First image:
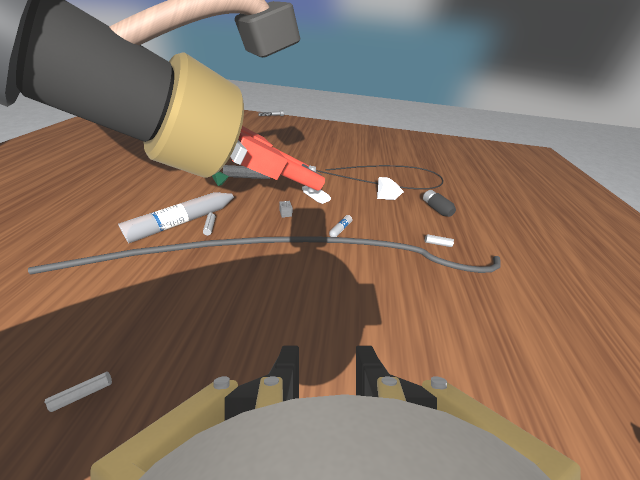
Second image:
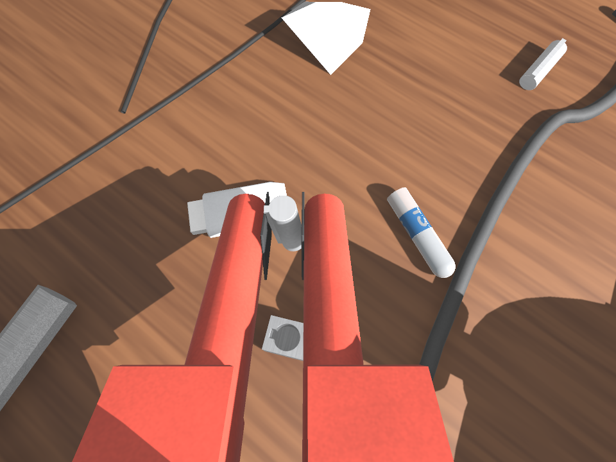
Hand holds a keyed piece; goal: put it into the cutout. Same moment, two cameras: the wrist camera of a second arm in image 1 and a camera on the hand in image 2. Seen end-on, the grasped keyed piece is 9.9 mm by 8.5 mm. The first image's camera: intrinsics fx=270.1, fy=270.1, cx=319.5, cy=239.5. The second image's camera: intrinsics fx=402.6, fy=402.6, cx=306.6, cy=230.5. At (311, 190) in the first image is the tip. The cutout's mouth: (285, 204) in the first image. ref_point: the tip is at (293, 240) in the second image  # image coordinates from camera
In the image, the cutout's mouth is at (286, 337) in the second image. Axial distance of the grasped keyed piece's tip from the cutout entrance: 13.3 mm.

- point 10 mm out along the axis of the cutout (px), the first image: (285, 197)
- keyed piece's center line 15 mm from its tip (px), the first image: (311, 178)
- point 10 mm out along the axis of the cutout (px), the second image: (285, 334)
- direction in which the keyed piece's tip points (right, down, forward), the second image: [0.09, 0.35, 0.93]
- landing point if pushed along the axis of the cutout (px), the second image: (294, 250)
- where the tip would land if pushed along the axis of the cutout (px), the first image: (310, 199)

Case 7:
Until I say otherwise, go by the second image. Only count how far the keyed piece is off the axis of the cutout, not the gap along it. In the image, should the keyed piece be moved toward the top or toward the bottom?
Bottom

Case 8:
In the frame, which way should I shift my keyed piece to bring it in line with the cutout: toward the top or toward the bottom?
bottom

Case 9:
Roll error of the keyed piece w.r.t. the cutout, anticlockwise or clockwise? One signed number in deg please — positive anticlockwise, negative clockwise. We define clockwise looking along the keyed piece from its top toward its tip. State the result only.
14

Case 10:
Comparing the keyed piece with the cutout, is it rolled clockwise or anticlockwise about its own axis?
anticlockwise

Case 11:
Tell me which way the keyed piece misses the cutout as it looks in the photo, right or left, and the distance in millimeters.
Right, 3 millimeters

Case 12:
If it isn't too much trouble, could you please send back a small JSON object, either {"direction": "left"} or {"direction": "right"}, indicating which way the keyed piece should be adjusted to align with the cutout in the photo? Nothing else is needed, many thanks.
{"direction": "left"}

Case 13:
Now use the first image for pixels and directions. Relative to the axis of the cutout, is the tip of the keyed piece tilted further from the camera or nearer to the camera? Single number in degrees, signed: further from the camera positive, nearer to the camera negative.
-5

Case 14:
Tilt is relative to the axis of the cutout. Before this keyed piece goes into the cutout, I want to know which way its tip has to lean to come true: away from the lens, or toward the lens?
Away from the lens
